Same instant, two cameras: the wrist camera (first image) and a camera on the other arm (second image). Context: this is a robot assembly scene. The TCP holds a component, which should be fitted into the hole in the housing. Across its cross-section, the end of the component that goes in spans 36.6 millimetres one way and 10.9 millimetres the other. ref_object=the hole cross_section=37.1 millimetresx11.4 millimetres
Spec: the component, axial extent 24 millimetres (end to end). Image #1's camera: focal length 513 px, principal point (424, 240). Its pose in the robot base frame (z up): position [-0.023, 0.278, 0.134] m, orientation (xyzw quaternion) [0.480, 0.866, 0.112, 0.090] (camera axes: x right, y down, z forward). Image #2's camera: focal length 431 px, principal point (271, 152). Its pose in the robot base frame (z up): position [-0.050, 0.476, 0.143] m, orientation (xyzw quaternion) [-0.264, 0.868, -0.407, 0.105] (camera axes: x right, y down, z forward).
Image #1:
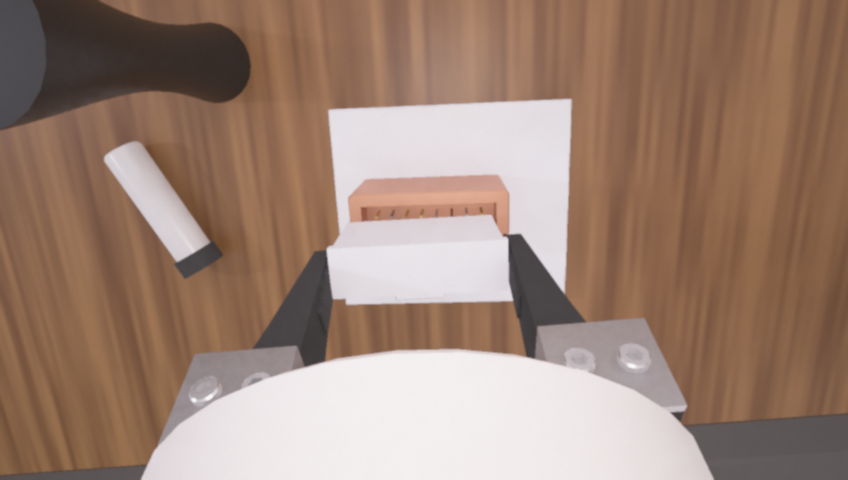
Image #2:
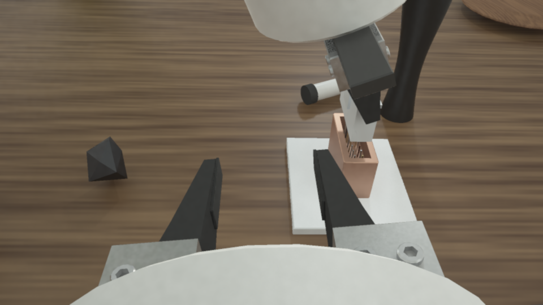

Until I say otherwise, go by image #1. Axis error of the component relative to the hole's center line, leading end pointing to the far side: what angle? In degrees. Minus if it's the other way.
1
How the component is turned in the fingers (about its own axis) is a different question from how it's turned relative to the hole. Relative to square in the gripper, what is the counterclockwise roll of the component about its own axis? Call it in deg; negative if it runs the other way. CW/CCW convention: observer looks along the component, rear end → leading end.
-2
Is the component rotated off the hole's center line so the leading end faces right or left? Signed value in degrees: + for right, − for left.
-2
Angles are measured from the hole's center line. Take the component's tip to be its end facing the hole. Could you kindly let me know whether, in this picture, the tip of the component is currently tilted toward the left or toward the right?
The tip is tilted toward the left.
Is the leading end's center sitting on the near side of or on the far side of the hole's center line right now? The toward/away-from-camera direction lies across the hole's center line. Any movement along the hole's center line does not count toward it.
Far side
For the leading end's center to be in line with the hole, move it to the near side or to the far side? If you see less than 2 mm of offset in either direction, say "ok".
ok
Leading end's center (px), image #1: (420, 239)
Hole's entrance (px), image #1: (428, 225)
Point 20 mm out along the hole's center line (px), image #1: (425, 246)
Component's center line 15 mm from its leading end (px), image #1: (419, 256)
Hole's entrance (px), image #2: (354, 136)
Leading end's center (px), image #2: (354, 119)
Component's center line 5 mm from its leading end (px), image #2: (356, 112)
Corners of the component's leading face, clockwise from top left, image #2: (339, 99), (358, 99), (371, 142), (350, 142)
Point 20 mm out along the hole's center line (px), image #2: (360, 105)
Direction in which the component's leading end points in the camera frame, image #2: [-0.04, 0.73, 0.68]
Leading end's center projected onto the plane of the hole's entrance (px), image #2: (351, 133)
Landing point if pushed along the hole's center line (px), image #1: (422, 229)
